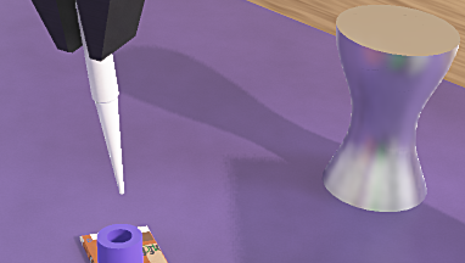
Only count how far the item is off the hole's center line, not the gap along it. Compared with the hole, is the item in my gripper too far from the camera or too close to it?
It's too close to the camera.

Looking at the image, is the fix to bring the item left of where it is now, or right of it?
The fix is to bring it left.

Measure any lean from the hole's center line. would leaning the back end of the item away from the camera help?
yes

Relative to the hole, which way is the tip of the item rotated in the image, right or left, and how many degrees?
Right, 6 degrees

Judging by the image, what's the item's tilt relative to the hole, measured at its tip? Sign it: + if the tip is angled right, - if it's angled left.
6°
